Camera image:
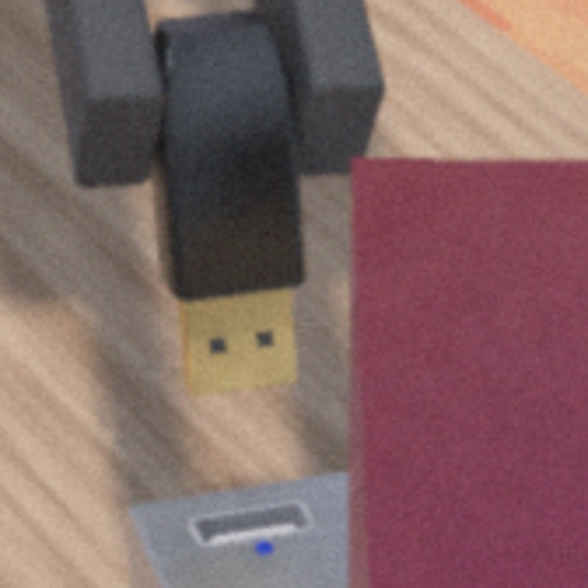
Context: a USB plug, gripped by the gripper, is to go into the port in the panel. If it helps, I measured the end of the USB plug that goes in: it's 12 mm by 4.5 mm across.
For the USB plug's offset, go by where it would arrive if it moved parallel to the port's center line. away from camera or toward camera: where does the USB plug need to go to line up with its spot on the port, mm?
toward camera, 7.7 mm

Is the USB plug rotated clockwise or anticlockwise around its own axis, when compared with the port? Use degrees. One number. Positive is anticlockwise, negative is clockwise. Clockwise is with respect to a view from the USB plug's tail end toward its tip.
-3

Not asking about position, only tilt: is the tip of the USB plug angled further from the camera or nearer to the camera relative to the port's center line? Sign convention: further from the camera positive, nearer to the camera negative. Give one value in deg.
-10

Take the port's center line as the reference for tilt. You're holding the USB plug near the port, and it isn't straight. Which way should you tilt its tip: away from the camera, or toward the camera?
away

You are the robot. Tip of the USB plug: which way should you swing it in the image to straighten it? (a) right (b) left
b

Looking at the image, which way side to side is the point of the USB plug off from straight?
Right

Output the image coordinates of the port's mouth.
[251, 523]

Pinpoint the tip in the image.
[240, 384]

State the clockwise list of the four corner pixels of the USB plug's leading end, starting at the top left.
[184, 384], [288, 369], [298, 383], [191, 398]

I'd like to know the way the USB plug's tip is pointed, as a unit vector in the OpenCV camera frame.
[0.05, 0.93, 0.37]

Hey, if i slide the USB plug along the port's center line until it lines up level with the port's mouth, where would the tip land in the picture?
[241, 485]
